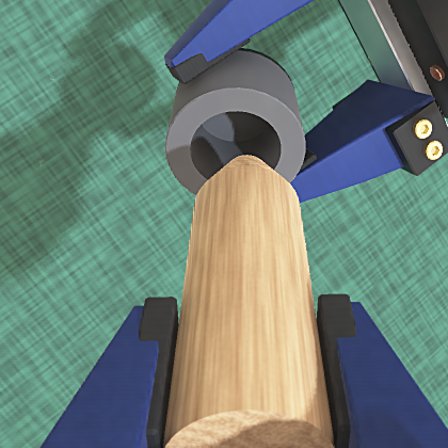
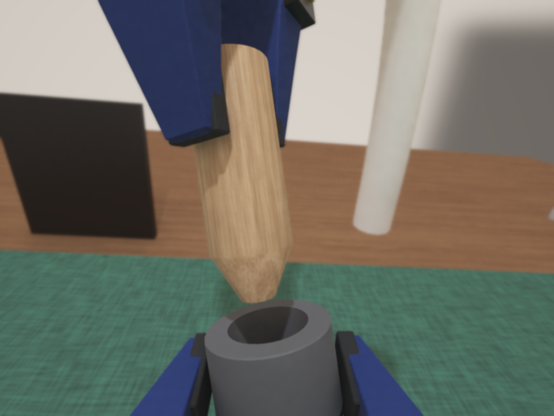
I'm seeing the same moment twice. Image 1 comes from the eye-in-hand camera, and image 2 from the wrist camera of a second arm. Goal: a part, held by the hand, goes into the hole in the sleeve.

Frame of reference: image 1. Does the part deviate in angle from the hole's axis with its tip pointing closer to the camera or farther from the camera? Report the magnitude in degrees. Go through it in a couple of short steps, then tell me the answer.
If it were straight, the part would be seen about 36° from end-on
It's seen about 36° from end-on
Its rear end leans 36 - 36 = 0°
Answer: 0°
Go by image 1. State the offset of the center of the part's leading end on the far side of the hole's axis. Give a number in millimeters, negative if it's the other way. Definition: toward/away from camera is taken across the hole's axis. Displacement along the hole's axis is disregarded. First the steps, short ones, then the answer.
Image 1: tip at [246, 171], hole at [235, 150]
Image 2: tip at [258, 296], hole at [268, 322]
Let g be the gap along the axis, d the offset away from image 1's camera, and s the offset to the right in image 1
s ≈ 2.8 mm
In image 1 it looks 5.4 mm out along the axis: 0.56 g + 0.83 d - 0.01 s = 5.4
In image 2 it looks 7.8 mm out along the axis: 0.92 g + 0.22 d - 0.33 s = 7.8
Solving: g = 9.4 mm, d = 0.2 mm
Answer: 0.2
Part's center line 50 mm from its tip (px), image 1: [248, 345]
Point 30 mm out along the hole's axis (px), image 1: [235, 226]
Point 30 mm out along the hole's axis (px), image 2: [253, 227]
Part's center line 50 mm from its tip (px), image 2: [235, 131]
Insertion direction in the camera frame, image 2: [0.14, 0.99, 0.03]
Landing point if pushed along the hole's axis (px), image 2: [262, 326]
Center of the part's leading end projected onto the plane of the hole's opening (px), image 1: [245, 151]
